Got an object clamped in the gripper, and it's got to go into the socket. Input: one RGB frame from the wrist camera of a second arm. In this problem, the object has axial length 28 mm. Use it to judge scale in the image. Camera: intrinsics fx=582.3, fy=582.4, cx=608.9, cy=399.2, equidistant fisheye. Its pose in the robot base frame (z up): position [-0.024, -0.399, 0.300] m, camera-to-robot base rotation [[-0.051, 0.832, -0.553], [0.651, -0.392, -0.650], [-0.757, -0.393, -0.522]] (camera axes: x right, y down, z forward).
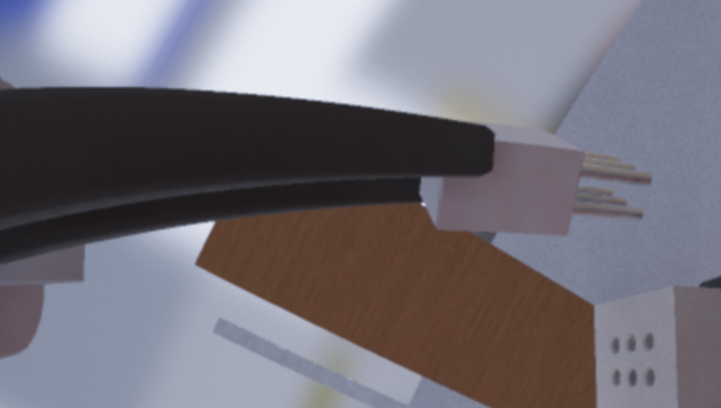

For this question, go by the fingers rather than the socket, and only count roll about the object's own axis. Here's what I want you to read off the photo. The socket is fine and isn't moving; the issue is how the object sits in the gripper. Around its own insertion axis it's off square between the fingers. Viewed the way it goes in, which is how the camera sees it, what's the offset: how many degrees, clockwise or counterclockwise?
23.2 degrees clockwise
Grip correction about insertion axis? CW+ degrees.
-23.2°
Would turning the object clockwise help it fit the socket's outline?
No.
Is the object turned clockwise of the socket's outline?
Yes.
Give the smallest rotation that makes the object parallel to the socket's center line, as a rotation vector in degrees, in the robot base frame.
[0, 0, 0]
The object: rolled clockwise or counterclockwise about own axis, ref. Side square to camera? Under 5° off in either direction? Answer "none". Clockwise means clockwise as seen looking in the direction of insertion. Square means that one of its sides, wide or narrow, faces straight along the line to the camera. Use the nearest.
Clockwise
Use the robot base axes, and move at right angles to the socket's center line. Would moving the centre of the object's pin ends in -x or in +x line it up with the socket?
+x
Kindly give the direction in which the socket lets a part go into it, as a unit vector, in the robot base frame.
[-0.34, 0.30, -0.89]
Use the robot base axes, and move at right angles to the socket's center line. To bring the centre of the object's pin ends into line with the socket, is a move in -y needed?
Yes
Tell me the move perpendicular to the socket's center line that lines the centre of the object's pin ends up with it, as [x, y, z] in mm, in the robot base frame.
[17.2, -14.6, -11.5]
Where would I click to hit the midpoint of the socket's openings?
(631, 360)
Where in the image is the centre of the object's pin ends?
(627, 187)
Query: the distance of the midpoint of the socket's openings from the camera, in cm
8.7 cm
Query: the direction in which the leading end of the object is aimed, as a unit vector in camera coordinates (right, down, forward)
[0.89, -0.05, 0.45]
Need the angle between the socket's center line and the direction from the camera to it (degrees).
60.8°
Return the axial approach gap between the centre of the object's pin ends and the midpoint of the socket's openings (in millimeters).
2.5 mm
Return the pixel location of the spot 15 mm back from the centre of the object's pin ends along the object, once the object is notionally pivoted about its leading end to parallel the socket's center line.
(528, 176)
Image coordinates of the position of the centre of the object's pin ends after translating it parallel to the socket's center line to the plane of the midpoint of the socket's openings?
(643, 189)
